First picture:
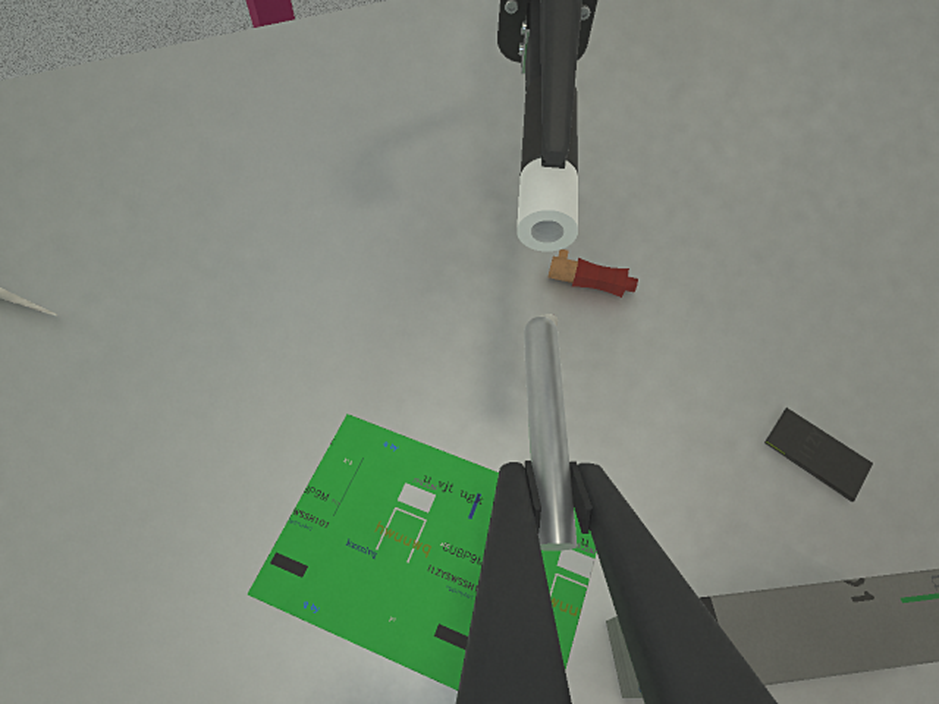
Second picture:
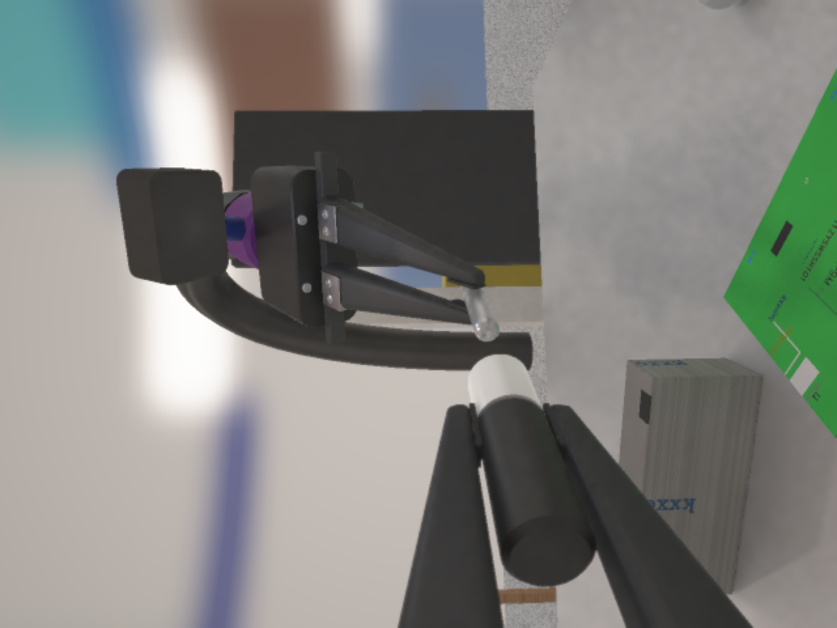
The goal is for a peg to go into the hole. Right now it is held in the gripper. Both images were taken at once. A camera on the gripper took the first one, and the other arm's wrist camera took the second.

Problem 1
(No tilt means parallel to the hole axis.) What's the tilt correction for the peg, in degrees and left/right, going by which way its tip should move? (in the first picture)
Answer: 5° right
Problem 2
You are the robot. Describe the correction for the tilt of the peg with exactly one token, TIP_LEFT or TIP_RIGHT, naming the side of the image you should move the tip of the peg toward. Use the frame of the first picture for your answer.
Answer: TIP_RIGHT
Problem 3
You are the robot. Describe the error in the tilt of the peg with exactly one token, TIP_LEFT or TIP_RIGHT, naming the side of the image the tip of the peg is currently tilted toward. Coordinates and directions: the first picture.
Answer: TIP_LEFT
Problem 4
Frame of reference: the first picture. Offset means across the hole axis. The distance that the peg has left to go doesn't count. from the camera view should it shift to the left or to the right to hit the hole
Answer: to the right
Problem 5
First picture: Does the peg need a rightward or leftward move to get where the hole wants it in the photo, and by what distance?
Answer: Rightward, 1.2 mm
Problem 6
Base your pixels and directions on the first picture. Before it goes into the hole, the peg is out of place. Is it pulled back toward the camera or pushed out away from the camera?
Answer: Pushed out
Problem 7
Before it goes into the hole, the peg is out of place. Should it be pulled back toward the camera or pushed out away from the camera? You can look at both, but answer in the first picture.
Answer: Pulled back
